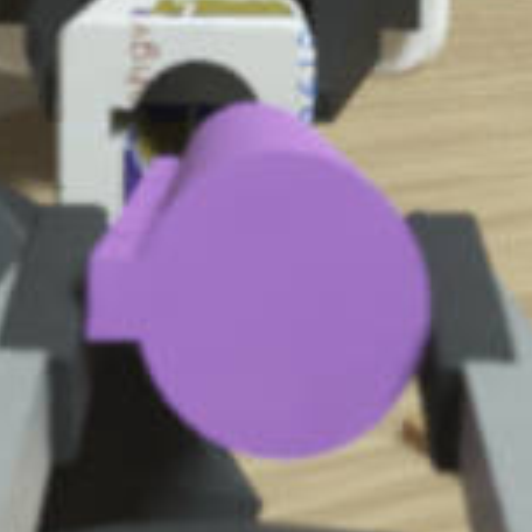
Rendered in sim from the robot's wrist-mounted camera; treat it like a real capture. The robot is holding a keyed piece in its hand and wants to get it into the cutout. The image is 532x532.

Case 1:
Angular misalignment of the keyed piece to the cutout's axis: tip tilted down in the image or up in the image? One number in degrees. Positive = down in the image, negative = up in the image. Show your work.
Tip at (254, 179)
50 mm back along its center line: (263, 216)
If it were straight, that would be at (257, 270)
The difference has a component of 52.4 px up in the image
At about 7.73 px/mm, that's 52.4 / 7.73 = 6.8 mm
Its rear end leans asin(6.8 / 50) = 8° that way, so its tip points down in the image
Answer: 8
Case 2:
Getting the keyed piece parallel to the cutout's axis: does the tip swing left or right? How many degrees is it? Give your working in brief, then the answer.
Tip at (254, 179)
50 mm back along its center line: (263, 216)
If it were straight, that would be at (257, 270)
The difference has a component of 6.2 px right
At about 7.59 px/mm, that's 6.2 / 7.59 = 0.8 mm
Its rear end leans asin(0.8 / 50) = 1° that way, so its tip points left
Answer: right, 1°
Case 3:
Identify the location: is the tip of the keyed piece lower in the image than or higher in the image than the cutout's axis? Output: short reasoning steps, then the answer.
Tip at (254, 179), cutout at (197, 127)
Gap along the axis ≈ 30.0 mm
Pushed straight in, it lands at (253, 142)
Its miss has a component of 14.8 px down in the image
Scale that way ≈ 5.25 px/mm
Offset = 14.8 / 5.25 = 2.8 mm
Answer: lower
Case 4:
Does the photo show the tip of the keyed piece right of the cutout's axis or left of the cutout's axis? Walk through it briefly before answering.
Tip at (254, 179), cutout at (197, 127)
Gap along the axis ≈ 30.0 mm
Pushed straight in, it lands at (253, 142)
Its miss has a component of 56.2 px right
Scale that way ≈ 5.17 px/mm
Offset = 56.2 / 5.17 = 10.9 mm
Answer: right
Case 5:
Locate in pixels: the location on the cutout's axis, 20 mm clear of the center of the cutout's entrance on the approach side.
(193, 150)
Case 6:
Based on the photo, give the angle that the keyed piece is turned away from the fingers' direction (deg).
22°
